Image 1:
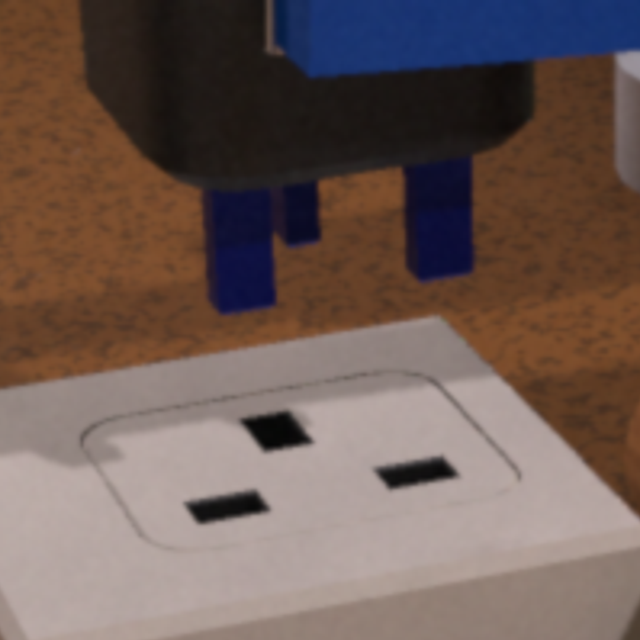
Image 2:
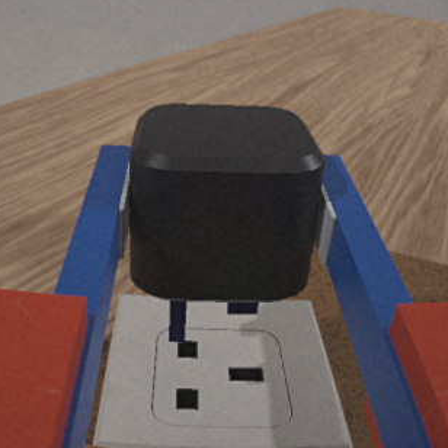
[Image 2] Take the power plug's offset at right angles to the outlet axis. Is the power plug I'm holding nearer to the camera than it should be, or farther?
It's nearer than it should be.

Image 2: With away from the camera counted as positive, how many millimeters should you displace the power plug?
2.4 mm

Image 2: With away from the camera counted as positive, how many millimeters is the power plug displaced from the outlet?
-2.4 mm

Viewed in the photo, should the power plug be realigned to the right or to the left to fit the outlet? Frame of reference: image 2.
Right

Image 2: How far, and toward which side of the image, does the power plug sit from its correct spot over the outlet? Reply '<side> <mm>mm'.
left 3.8mm

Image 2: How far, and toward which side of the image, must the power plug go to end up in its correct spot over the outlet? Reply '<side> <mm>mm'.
right 3.8mm
